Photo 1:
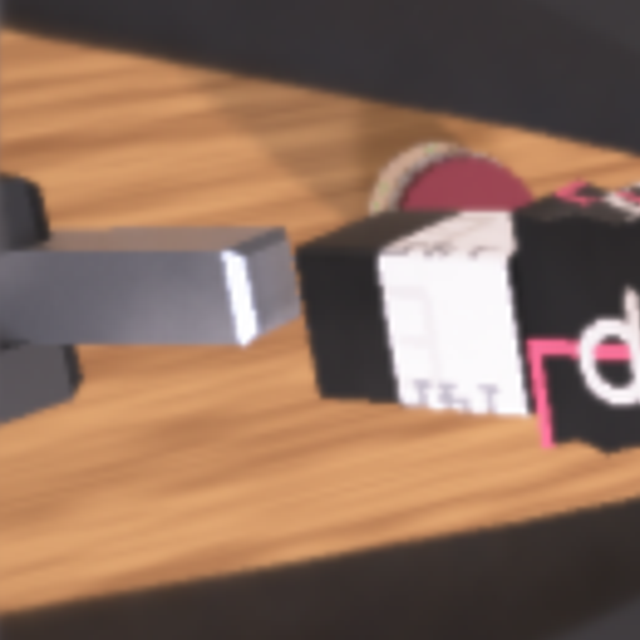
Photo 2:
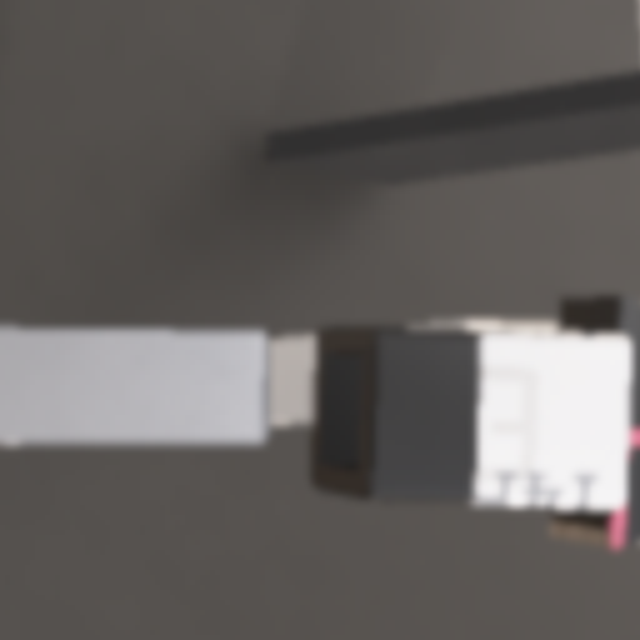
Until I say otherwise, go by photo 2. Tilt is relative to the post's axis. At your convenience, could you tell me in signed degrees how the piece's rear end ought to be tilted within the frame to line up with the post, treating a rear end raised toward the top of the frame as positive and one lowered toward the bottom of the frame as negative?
+2°
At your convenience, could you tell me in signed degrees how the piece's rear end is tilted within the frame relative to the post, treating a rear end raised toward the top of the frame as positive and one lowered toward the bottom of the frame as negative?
-2°
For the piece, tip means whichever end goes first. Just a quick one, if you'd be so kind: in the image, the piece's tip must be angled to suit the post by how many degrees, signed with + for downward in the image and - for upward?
+2°
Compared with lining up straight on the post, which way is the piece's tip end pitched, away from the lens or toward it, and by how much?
Away from the lens, 4°
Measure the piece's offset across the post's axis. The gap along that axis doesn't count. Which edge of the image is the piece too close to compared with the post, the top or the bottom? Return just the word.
bottom
